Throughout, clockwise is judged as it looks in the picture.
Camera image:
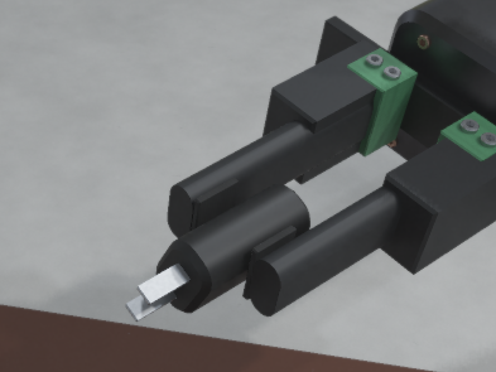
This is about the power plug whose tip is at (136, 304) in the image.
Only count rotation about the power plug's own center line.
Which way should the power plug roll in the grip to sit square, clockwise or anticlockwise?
anticlockwise
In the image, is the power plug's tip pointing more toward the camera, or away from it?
toward
